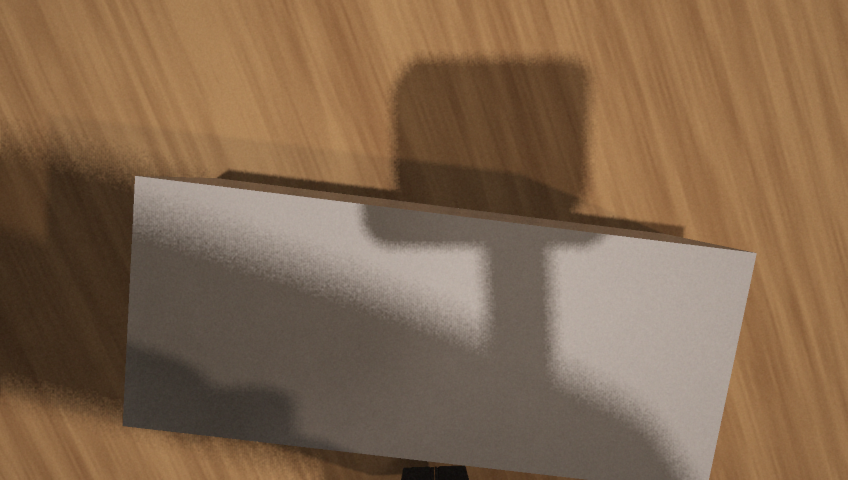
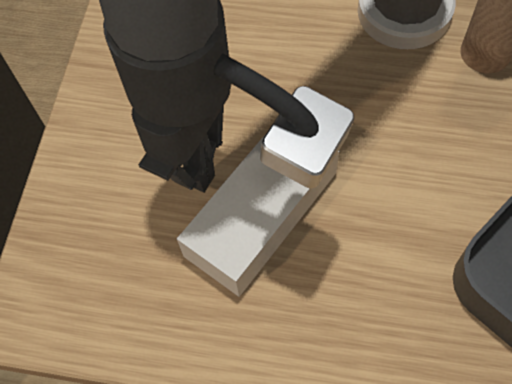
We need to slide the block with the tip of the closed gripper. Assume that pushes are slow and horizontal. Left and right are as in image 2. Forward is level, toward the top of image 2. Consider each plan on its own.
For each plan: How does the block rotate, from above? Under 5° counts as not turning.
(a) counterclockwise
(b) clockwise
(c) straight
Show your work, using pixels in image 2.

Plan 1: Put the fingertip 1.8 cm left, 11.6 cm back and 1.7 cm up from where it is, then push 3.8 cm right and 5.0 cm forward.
Center of mass: (261, 203)
Path: (171, 309) to (222, 246)
The line of the push goes through the center of mass.
That leaves almost no lever to turn it.
Answer: c

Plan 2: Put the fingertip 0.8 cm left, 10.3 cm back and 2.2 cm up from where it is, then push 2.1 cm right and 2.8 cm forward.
Center of mass: (261, 203)
Path: (184, 290) to (214, 254)
The line of the push goes through the center of mass.
That leaves almost no lever to turn it.
Answer: c
